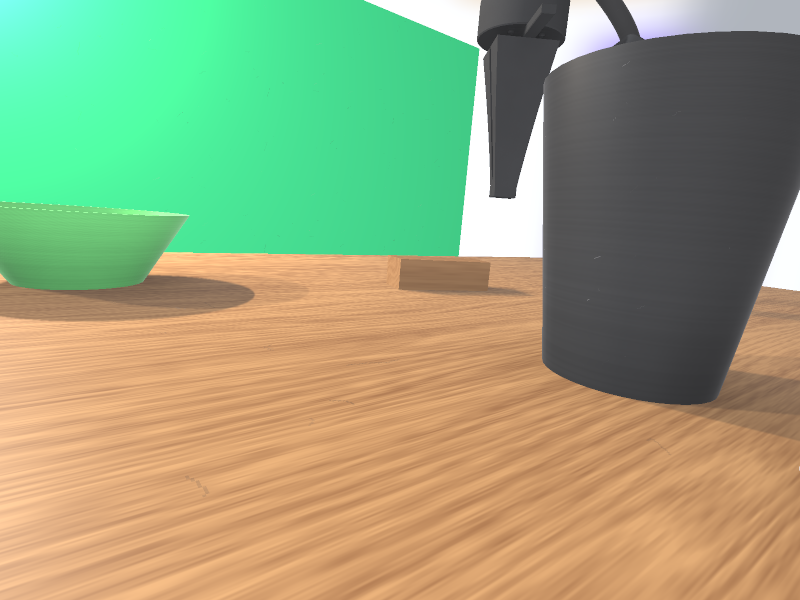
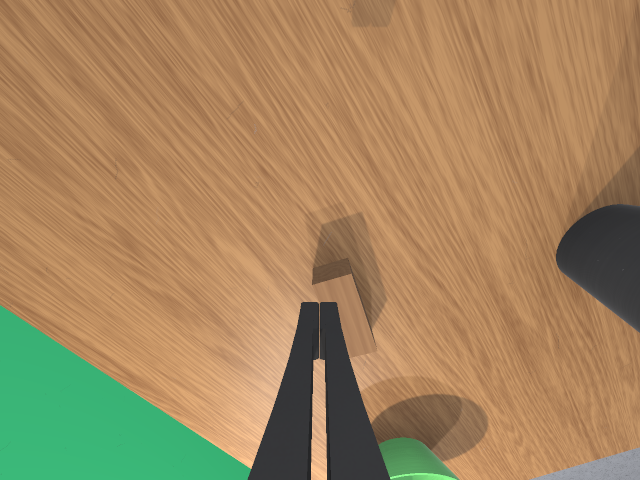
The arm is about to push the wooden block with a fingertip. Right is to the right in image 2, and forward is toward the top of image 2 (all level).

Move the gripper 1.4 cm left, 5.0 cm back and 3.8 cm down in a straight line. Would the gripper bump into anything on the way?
No.
